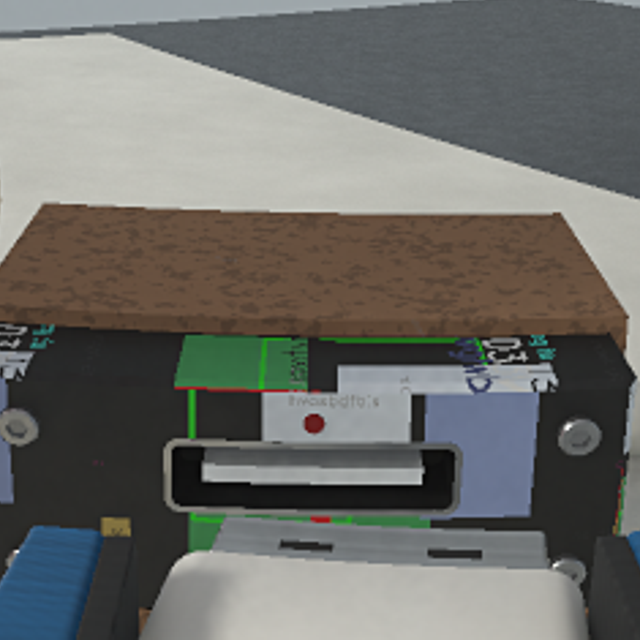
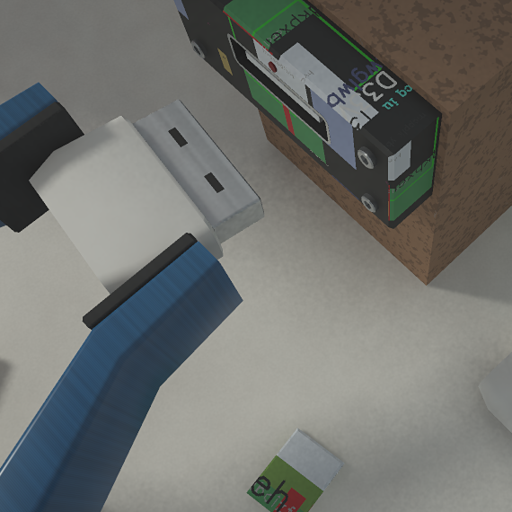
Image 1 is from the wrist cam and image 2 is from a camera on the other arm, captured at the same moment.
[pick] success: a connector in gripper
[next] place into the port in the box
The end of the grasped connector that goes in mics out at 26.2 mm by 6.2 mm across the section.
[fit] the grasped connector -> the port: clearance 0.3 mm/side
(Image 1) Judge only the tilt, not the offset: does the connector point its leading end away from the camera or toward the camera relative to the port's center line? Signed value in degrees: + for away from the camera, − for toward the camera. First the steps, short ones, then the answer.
If it were straight, the connector would be seen about 32° from end-on
It's seen about 28° from end-on
Its rear end leans 32 - 28 = 4° toward the camera, so its leading end points away from the camera
=> 4

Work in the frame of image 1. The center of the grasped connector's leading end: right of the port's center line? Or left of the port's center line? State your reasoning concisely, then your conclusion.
Leading end at (382, 557), port at (312, 479)
Gap along the axis ≈ 18.2 mm
Pushed straight in, it lands at (372, 458)
Its miss has a component of 60.4 px right
Scale that way ≈ 10.58 px/mm
Offset = 60.4 / 10.58 = 5.7 mm
=> Right

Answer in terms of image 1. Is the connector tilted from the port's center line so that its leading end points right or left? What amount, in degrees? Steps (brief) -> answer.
Leading end at (382, 557)
10 mm back along its center line: (373, 616)
If it were straight, that would be at (389, 624)
The difference has a component of 15.4 px left
At about 13.41 px/mm, that's 15.4 / 13.41 = 1.1 mm
Its rear end leans asin(1.1 / 10) = 6° that way, so its leading end points right
=> Right, 6°
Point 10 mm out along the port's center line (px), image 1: (313, 531)
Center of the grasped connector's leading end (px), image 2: (222, 157)
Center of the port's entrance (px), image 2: (279, 89)
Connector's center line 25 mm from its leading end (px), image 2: (97, 229)
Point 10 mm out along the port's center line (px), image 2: (239, 120)
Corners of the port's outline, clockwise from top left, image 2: (229, 35), (325, 120), (328, 142), (237, 60)
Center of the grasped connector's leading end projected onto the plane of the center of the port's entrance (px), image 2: (296, 98)
